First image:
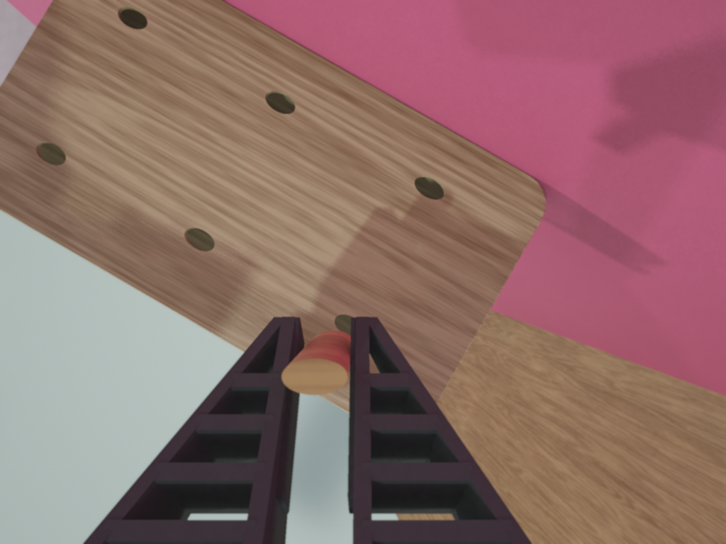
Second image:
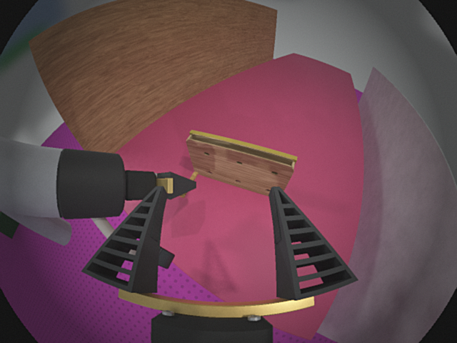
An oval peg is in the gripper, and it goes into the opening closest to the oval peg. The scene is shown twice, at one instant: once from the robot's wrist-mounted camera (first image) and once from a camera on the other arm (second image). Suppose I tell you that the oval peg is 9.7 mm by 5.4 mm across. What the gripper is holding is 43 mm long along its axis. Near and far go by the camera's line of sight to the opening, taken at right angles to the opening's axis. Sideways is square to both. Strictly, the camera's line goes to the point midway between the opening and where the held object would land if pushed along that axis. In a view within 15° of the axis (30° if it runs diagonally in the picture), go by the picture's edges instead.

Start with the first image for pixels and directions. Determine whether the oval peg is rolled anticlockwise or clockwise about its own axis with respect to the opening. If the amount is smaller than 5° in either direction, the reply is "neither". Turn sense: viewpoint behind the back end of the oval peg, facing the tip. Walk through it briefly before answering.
Across its tip, its midline runs from (312, 341) to (352, 341)
Matched to the opening, that would run from (315, 331) to (350, 351)
So it's rolled about 30° anticlockwise
Answer: anticlockwise
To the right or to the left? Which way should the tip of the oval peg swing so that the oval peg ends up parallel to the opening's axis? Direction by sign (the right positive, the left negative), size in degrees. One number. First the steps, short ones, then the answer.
Tip at (332, 341)
30 mm back along its center line: (322, 362)
If it were straight, that would be at (322, 362)
The difference has a component of 0.0 px to the left
At about 5.72 px/mm, that's 0.0 / 5.72 = 0.0 mm
Its back end leans asin(0.0 / 30) = 0° that way
Answer: 0
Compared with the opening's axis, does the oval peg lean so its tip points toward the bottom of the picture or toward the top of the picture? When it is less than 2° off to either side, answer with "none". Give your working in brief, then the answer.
Tip at (332, 341)
30 mm back along its center line: (322, 362)
If it were straight, that would be at (322, 362)
The difference has a component of 0.0 px toward the bottom of the picture
At about 5.74 px/mm, that's 0.0 / 5.74 = 0.0 mm
Its back end leans asin(0.0 / 30) = 0° that way
Answer: none
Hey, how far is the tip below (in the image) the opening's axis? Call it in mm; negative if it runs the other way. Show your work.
Tip at (332, 341), opening at (349, 326)
Gap along the axis ≈ 41.6 mm
Pushed straight in, it lands at (340, 326)
Its miss has a component of 0.1 px toward the bottom of the picture
Scale that way ≈ 3.09 px/mm
Offset = 0.1 / 3.09 = 0.0 mm
Answer: 0.0
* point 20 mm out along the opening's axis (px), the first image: (347, 332)
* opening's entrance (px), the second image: (206, 153)
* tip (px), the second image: (195, 173)
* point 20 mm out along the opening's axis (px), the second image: (201, 162)
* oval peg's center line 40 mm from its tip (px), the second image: (182, 194)
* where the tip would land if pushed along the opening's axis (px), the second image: (207, 153)
